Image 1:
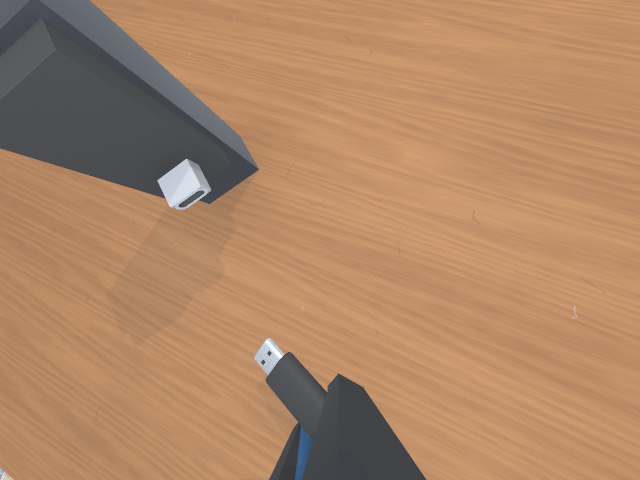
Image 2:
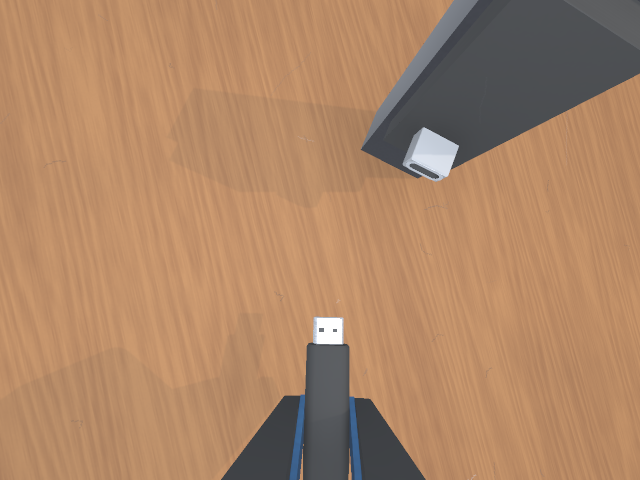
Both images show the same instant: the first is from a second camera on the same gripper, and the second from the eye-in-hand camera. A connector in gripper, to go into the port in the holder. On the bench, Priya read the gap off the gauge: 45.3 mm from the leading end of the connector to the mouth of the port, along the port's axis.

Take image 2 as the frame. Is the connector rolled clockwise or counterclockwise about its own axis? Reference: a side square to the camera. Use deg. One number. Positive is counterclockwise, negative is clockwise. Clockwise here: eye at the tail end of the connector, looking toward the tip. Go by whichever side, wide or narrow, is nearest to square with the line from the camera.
0
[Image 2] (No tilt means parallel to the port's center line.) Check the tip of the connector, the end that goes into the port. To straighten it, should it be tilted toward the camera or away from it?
Toward the camera
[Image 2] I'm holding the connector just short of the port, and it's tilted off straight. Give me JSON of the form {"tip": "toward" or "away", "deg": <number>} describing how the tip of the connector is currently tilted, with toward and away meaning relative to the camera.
{"tip": "away", "deg": 2}
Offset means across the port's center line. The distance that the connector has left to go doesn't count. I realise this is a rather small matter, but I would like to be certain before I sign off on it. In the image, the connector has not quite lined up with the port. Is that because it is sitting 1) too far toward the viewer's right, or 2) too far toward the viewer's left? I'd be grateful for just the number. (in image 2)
2
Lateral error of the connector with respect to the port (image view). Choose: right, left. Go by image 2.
Left
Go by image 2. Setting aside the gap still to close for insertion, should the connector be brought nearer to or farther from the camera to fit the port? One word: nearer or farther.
nearer
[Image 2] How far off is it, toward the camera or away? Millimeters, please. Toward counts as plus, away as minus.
-7.6 mm
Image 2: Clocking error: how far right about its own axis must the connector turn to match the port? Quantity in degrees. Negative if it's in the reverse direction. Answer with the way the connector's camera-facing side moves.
+13
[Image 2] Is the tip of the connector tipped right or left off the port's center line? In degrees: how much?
left, 22°
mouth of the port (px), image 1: x=191, y=199
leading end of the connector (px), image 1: x=261, y=347
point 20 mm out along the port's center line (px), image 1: x=221, y=260
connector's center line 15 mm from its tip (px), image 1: x=297, y=388
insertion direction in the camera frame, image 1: [-0.50, -0.85, 0.19]
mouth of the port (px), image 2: x=424, y=171
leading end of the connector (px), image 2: x=328, y=317
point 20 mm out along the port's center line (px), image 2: x=397, y=240
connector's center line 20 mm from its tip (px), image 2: x=327, y=397
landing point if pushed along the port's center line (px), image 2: x=386, y=172
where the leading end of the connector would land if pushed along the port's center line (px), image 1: x=197, y=217
